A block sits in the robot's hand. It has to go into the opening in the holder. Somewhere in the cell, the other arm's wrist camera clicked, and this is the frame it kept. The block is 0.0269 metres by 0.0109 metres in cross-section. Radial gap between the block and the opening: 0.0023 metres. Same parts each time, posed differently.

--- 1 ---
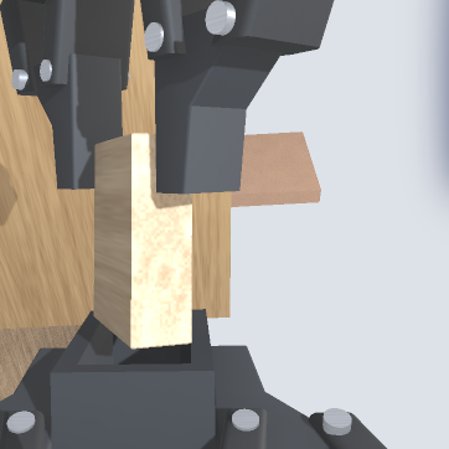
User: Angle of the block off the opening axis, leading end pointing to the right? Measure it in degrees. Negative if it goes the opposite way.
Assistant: -1

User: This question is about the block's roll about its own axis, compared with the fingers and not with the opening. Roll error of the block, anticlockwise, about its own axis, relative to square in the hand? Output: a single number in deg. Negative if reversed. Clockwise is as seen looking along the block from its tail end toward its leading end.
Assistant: -17

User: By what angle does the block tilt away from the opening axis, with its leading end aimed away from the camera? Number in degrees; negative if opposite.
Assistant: -2

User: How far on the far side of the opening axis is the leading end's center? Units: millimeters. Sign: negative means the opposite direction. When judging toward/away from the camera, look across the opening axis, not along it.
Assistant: -6.1

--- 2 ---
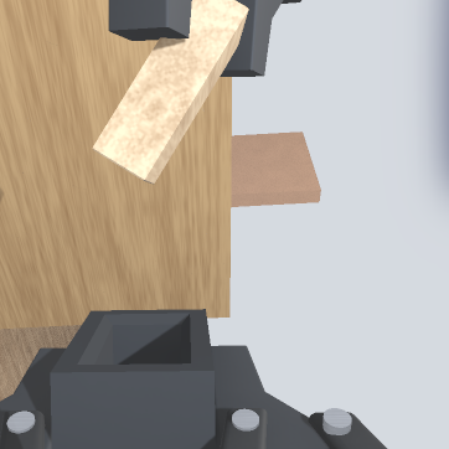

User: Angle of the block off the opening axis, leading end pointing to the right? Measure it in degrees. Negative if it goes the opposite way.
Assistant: -32

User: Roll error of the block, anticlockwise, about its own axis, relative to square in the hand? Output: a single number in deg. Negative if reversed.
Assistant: +25

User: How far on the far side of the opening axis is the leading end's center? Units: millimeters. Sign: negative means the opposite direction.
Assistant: +0.2

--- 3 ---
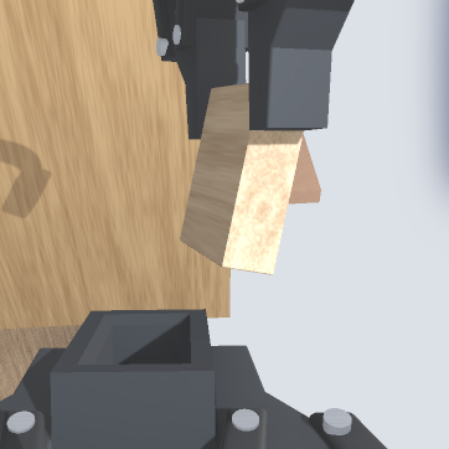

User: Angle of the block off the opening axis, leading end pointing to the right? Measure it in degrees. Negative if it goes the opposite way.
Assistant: -13

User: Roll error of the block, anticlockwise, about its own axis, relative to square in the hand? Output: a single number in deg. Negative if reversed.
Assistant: 0

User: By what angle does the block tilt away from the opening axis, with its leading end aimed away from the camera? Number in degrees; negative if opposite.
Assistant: +1

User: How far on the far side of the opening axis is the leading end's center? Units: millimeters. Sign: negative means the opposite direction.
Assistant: +8.4

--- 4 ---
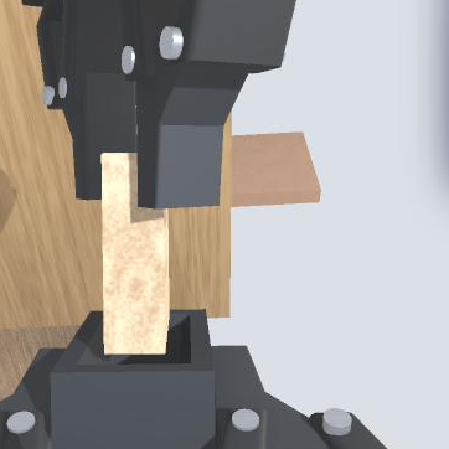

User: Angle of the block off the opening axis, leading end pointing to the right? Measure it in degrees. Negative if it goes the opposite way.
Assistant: 0

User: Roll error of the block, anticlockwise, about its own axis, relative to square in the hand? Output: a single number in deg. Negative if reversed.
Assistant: -28

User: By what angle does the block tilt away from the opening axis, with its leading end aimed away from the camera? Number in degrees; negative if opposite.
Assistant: 0

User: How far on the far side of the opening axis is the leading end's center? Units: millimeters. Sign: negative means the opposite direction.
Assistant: +0.1

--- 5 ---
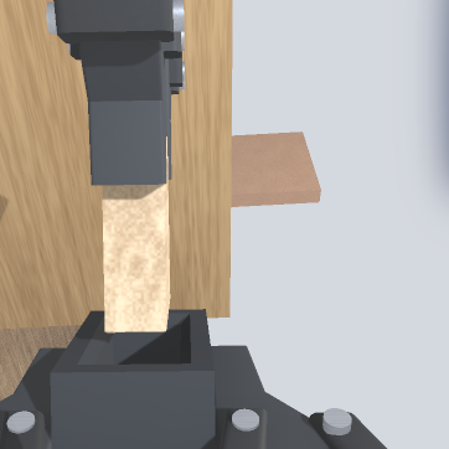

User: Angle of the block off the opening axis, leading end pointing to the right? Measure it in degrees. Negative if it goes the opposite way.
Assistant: 0

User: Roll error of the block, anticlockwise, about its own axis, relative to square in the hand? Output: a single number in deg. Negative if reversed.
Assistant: 0

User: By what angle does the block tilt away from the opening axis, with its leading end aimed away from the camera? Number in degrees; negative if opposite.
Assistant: 0

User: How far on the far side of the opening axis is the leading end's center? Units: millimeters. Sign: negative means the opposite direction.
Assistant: 0.0

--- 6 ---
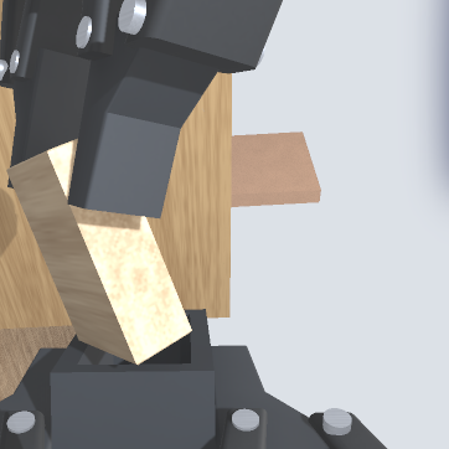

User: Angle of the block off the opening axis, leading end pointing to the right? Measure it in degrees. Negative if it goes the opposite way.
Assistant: +21

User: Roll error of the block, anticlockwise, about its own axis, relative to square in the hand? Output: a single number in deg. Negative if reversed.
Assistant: +2

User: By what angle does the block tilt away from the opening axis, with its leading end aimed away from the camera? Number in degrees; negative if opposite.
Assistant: +4

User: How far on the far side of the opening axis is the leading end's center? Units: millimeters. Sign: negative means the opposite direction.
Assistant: -12.7

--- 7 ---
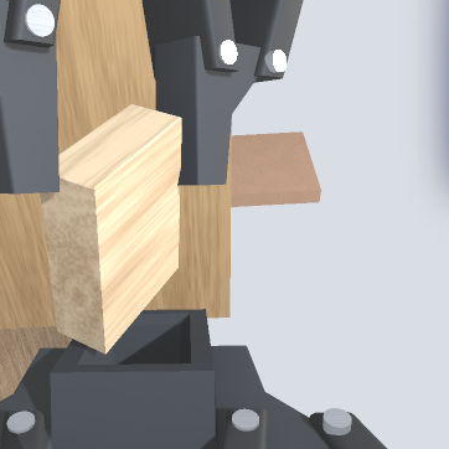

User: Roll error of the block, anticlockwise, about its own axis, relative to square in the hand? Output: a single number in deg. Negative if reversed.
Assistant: +23

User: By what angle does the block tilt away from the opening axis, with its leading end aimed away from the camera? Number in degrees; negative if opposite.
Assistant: +32

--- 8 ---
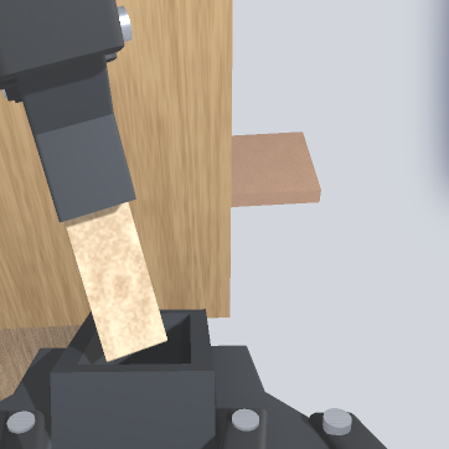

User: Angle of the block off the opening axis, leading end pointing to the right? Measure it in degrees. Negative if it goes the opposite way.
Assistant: +15

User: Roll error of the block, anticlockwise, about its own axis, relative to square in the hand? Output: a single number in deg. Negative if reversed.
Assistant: 0

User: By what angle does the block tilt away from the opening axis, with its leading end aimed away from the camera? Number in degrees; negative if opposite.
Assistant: +6

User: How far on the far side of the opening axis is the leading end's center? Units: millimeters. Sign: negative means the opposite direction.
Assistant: -4.4
